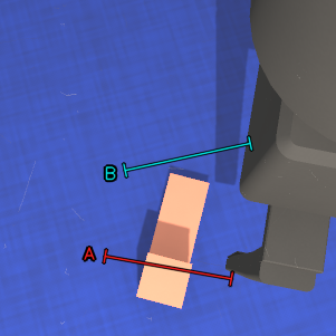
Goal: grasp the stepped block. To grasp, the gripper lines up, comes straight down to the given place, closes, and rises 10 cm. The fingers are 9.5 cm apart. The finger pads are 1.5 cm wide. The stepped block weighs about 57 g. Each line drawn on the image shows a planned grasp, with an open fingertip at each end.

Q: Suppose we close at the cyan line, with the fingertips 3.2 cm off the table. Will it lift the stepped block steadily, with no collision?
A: No.
